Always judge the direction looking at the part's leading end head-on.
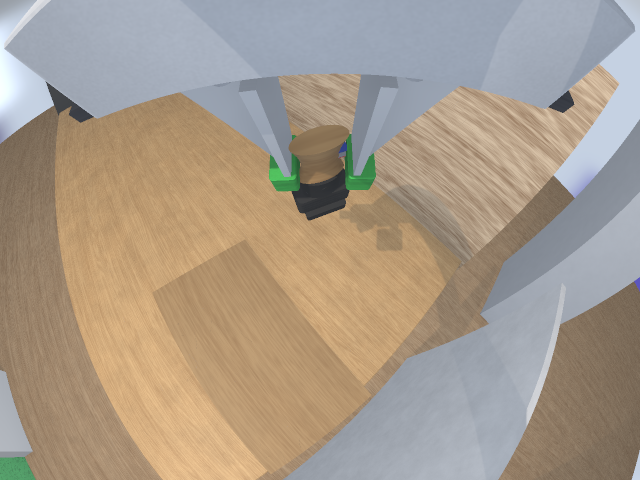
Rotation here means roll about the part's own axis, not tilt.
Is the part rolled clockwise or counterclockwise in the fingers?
clockwise
